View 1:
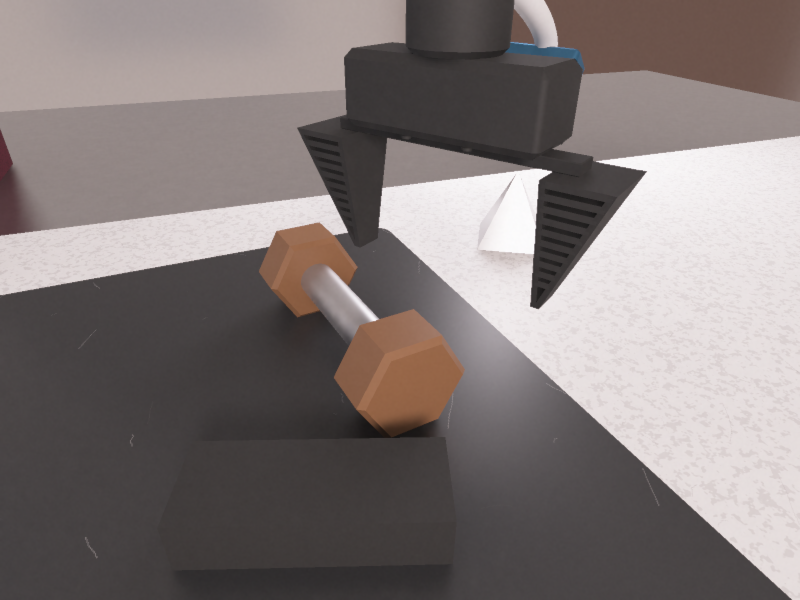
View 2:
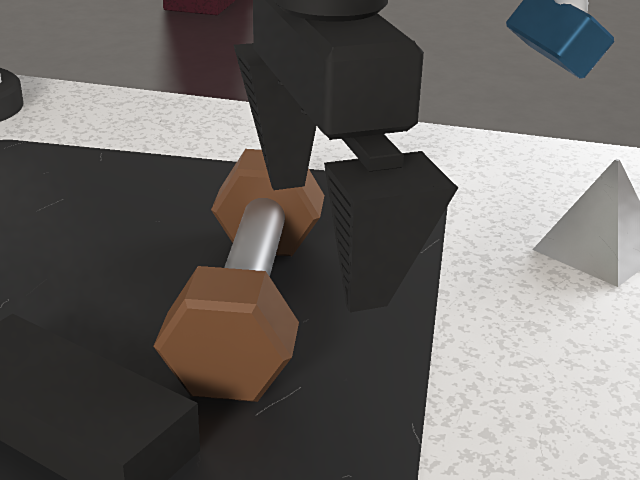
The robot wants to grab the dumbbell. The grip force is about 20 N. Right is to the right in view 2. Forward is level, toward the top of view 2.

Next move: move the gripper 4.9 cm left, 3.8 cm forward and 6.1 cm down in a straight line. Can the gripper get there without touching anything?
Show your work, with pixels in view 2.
Path of the gripper's tip: [323, 239] to [229, 301]
Height above the table: 6.9 cm to 0.8 cm
After 4.1 cm, a finger hits the dumbbell at [257, 218].
Answer: No.
